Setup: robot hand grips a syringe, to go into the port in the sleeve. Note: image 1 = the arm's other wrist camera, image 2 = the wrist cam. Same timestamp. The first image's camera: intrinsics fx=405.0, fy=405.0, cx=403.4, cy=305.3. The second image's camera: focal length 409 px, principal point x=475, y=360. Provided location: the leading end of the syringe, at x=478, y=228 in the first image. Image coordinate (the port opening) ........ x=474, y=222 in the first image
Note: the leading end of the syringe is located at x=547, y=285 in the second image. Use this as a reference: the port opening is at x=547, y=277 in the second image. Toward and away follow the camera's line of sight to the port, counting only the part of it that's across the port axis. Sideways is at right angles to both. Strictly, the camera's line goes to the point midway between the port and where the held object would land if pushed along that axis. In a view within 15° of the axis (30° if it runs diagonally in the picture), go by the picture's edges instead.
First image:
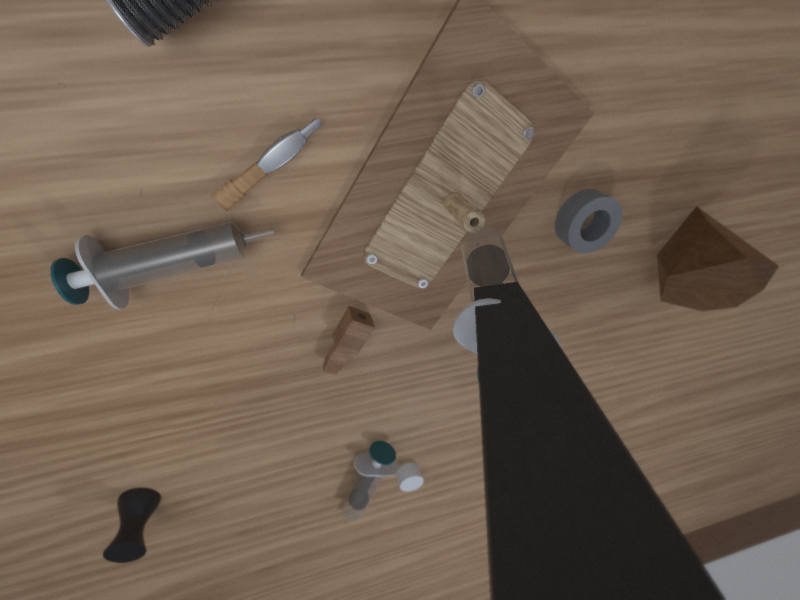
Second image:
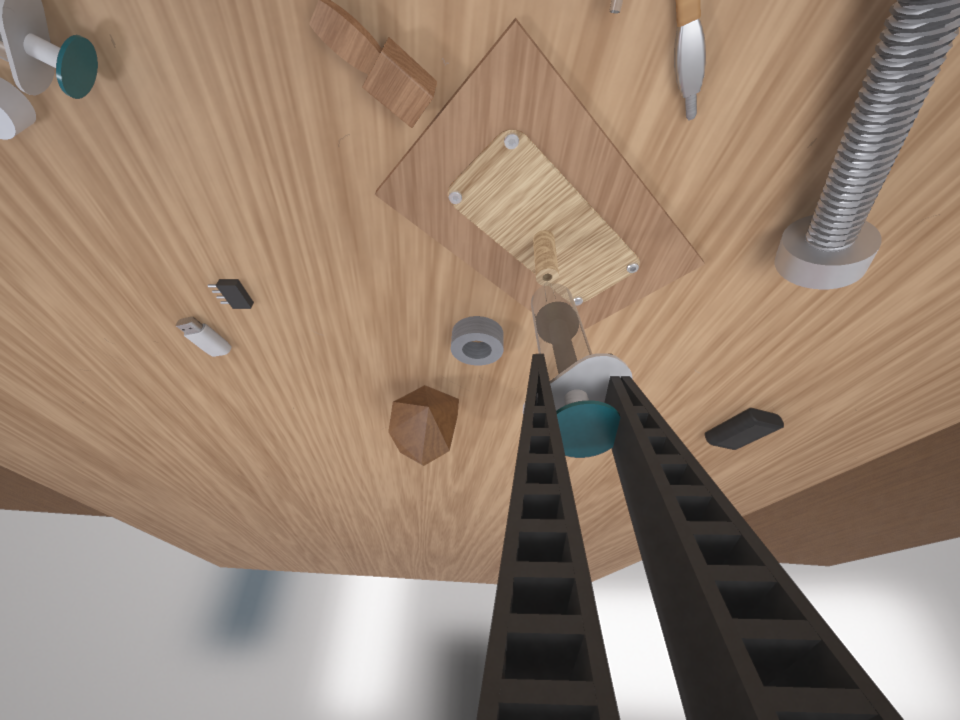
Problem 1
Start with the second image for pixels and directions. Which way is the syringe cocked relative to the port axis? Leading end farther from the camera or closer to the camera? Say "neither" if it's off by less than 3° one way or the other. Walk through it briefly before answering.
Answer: If it were straight, the syringe would be seen about 44° from end-on
It's seen about 27° from end-on
Its rear end leans 44 - 27 = 17° closer to the camera, so its leading end points farther from the camera
=> Farther
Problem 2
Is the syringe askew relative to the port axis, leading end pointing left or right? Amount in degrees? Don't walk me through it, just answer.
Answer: 4° left
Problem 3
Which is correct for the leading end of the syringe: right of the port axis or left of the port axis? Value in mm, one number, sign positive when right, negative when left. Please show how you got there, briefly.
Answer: Leading end at x=547, y=285, port at x=547, y=277
Gap along the axis ≈ 6.5 mm
Pushed straight in, it lands at x=546, y=275
Its miss has a component of 0.7 px left
Scale that way ≈ 2.06 px/mm
Offset = 0.7 / 2.06 = 0.3 mm
=> -0.3
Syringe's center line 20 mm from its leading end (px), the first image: x=483, y=248
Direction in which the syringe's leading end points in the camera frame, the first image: [0.03, -0.59, 0.80]
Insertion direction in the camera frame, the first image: [-0.26, -0.54, 0.80]
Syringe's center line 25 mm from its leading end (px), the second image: x=553, y=310
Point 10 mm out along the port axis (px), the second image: x=548, y=291
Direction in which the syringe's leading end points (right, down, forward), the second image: [0.03, -0.59, 0.80]
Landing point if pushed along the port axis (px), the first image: x=472, y=223
